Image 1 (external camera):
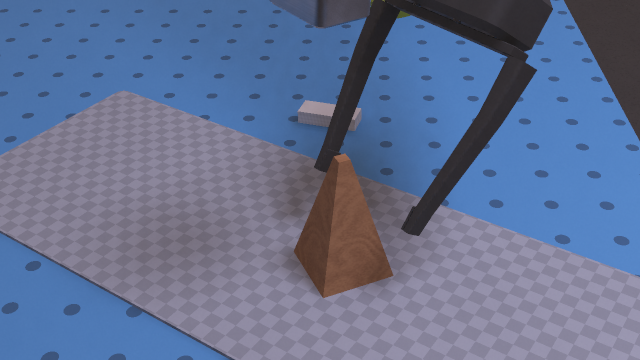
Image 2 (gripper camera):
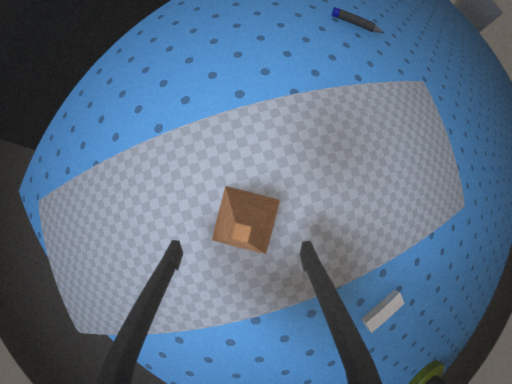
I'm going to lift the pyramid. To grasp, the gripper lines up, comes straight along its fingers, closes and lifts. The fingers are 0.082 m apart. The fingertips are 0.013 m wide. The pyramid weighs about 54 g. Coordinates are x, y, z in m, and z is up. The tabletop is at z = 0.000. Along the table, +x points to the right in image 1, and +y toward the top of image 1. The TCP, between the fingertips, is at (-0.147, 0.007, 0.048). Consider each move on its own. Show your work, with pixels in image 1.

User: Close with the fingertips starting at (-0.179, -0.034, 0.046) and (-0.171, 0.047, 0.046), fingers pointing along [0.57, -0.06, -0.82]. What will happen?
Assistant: Open fingertips: (314, 242) and (326, 167)
Their height above the table: 0.046 m
Way in: clear.
The fingers overlap it by 0.009 m from their tips.
They only catch its edge, so the first finger pushes it aside.
Answer: A finger catches its edge, and pushes it aside.

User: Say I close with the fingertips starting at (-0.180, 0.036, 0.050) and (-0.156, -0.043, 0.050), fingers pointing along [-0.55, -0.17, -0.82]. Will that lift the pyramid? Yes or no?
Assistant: Open fingertips: (313, 172) and (352, 245)
Their height above the table: 0.050 m
Way in: clear.
The fingers overlap it by 0.032 m from their tips.
Width at the pads: 0.027 m
Once gripped, the pads press on it about 15° from head-on.
Weight: about 54 g
Center of mass: (342, 234)
The pads can hold that.
Answer: Yes

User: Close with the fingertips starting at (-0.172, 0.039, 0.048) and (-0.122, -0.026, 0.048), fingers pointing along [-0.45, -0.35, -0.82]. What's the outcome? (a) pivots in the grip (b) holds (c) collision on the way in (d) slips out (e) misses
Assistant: Open fingertips: (325, 172) and (406, 230)
Their height above the table: 0.048 m
Way in: clear.
The fingers overlap it by 0.005 m from their tips.
They meet a corner or a slope.
That's too steep for friction to hold.
Answer: d

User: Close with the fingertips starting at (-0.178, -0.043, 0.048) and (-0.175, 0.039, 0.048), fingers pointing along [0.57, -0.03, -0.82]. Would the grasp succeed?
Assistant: Open fingertips: (315, 249) and (321, 172)
Their height above the table: 0.048 m
Way in: clear.
The fingers overlap it by 0.007 m from their tips.
They meet a corner or a slope.
That's too steep for friction to hold.
Answer: No.

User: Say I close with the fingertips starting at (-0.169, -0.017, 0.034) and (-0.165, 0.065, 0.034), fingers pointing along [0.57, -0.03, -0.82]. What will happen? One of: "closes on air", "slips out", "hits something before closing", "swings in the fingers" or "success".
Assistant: Open fingertips: (331, 239) and (334, 167)
Their height above the table: 0.034 m
Way in: a finger hits the pyramid at (330, 226).
Answer: hits something before closing

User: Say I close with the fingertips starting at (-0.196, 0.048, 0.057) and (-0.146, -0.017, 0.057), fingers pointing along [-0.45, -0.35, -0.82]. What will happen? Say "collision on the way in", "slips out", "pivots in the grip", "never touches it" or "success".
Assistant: Open fingertips: (289, 154) and (367, 210)
Their height above the table: 0.057 m
Way in: clear.
The fingers overlap it by 0.019 m from their tips.
Width at the pads: 0.023 m
Once gripped, the pads press on it about 15° from head-on.
Weight: about 54 g
Center of mass: (342, 234)
The pads can hold that.
Answer: success
